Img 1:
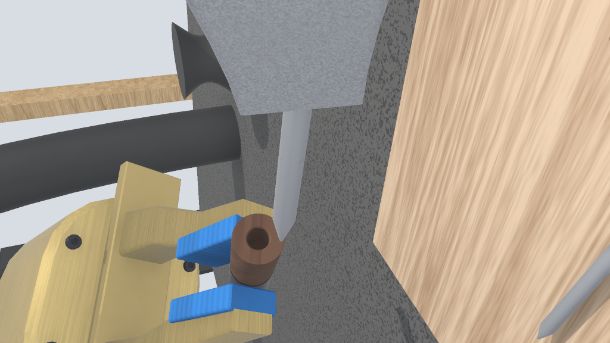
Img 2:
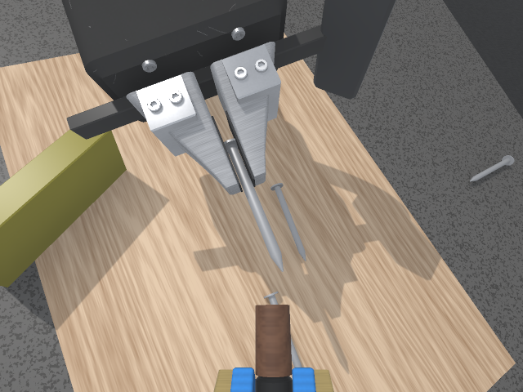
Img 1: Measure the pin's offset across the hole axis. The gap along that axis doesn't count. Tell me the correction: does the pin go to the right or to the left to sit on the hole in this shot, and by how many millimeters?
To the left, 4.5 millimeters
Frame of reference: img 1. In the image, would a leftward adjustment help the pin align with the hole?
Yes
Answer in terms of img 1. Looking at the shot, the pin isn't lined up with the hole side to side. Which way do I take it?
Left
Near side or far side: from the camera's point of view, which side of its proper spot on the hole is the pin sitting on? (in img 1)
Near side
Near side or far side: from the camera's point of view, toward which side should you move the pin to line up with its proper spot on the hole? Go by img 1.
Far side
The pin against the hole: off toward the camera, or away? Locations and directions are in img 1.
toward the camera
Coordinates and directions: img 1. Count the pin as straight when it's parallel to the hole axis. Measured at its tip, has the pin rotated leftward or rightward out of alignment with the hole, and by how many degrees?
Rightward, 7°
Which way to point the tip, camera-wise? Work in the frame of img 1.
Away from the camera.
